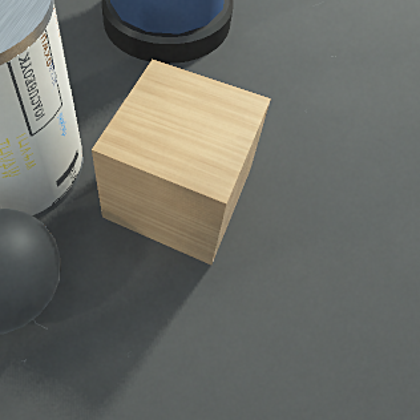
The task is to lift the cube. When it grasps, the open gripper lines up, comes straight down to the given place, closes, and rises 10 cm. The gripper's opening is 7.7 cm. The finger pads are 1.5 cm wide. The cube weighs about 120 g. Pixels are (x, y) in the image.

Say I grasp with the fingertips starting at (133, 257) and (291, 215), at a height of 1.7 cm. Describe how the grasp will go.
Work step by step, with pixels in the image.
Way in: clear.
The fingers overlap it by 4.2 cm from their tips.
They meet a corner or a slope.
That's too steep for friction to hold.
Answer: It slips out as the fingers close.
